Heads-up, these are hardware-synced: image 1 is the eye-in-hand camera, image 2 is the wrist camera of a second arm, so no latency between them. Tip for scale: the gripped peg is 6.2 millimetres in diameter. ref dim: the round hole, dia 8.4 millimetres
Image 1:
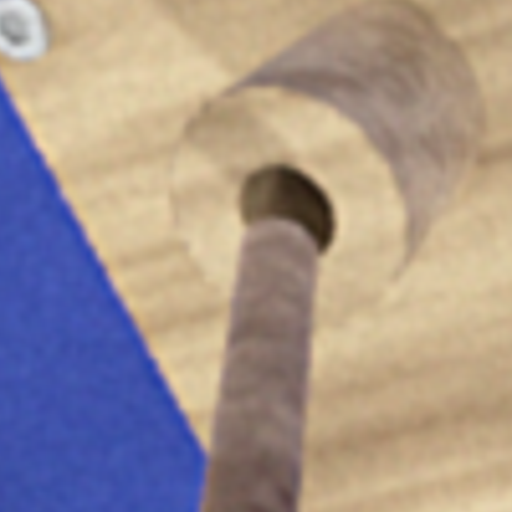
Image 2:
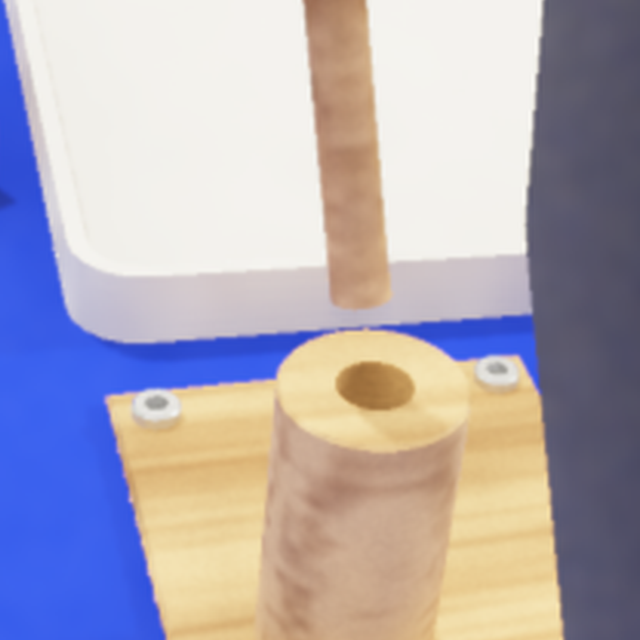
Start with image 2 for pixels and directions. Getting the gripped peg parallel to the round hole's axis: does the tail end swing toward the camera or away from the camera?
toward
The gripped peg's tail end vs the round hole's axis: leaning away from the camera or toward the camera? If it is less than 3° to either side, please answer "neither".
away
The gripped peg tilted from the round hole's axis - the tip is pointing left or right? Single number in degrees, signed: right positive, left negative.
11
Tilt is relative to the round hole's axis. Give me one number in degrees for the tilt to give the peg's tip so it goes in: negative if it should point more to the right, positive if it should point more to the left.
+11°
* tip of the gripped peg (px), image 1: (279, 254)
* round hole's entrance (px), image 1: (287, 215)
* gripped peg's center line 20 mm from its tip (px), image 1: (263, 398)
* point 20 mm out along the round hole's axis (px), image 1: (213, 291)
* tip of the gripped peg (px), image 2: (361, 297)
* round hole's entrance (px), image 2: (375, 385)
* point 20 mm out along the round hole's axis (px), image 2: (395, 226)
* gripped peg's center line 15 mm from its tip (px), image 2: (348, 157)
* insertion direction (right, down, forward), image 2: [-0.17, 0.84, 0.52]
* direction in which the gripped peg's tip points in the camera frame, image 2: [0.03, 0.93, 0.35]
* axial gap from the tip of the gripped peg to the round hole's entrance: 11.1 mm
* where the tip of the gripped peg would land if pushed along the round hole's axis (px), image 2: (351, 384)
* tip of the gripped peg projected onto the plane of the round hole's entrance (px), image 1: (316, 214)
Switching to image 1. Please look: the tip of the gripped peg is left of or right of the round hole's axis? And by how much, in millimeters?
2.5 mm right
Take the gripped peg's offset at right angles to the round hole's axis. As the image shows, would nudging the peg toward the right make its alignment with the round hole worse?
Yes
